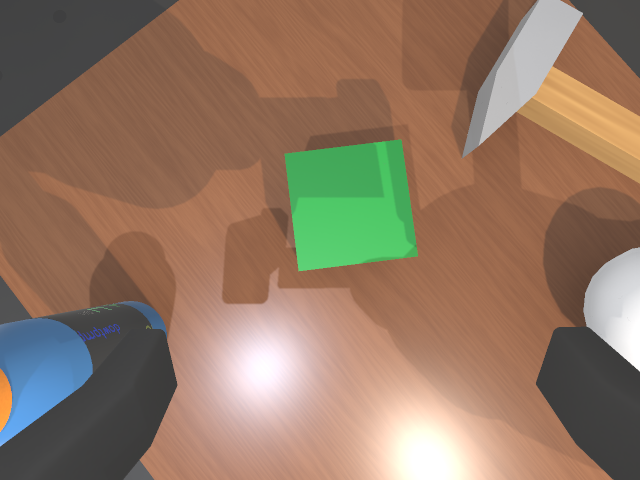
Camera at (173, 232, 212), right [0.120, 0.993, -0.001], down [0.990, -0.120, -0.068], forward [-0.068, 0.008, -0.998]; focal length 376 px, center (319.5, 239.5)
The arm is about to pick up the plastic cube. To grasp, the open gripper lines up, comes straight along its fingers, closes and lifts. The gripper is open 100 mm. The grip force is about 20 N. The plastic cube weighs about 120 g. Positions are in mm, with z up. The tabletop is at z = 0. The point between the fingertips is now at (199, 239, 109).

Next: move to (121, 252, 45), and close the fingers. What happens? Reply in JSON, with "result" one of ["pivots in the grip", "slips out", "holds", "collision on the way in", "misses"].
{"result": "holds"}

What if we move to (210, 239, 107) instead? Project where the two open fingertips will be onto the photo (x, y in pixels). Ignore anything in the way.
(178, 400) and (546, 398)

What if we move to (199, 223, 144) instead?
(1, 420) and (568, 417)
